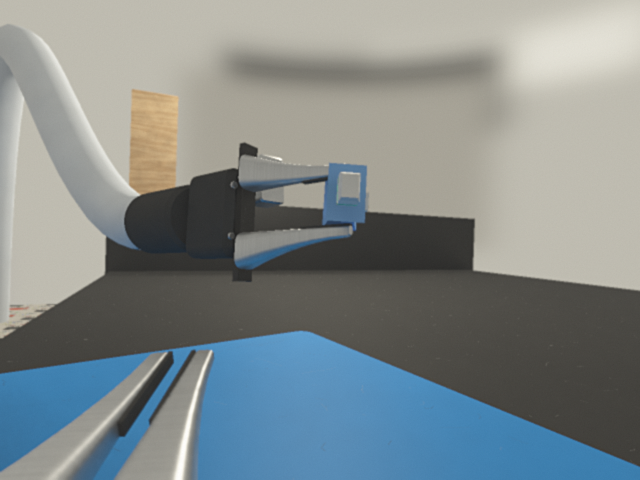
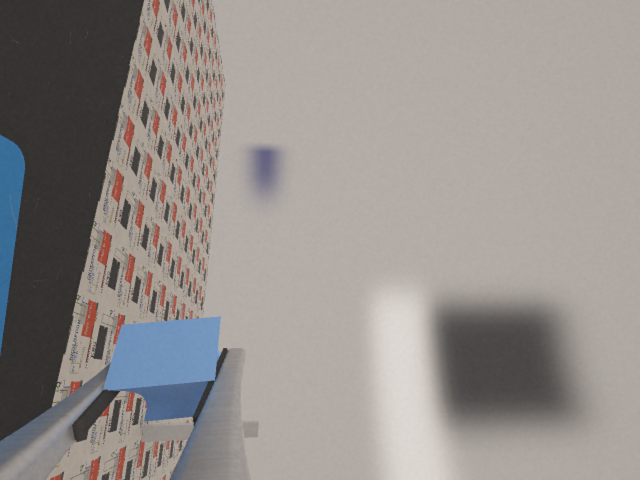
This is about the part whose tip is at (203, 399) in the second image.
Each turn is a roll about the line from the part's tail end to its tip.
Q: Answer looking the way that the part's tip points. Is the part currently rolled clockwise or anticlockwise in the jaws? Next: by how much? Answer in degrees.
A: anticlockwise, 2°
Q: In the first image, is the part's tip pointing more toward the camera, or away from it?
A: toward
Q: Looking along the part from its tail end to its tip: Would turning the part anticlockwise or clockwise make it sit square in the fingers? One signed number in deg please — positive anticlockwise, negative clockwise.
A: -2
